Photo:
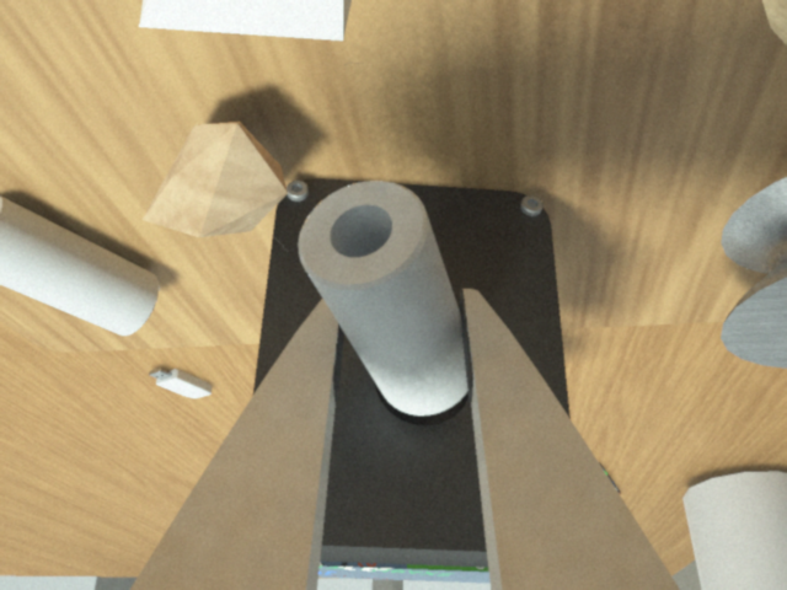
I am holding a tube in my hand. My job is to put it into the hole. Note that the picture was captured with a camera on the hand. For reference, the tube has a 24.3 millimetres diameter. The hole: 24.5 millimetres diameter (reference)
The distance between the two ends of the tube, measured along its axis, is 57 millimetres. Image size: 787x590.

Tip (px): [425, 368]
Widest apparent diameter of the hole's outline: 97 px
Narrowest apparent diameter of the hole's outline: 89 px
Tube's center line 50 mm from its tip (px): [371, 252]
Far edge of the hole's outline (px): [435, 337]
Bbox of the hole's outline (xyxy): [374, 335, 470, 425]
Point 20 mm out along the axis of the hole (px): [432, 345]
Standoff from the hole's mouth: 6.4 mm
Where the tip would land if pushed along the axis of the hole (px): [423, 378]
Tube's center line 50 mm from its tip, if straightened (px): [457, 261]

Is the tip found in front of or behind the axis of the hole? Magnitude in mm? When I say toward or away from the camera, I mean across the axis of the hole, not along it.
Behind, 0.1 mm

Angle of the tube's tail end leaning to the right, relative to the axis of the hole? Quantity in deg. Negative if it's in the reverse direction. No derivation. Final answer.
-18.5
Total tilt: 18.6°
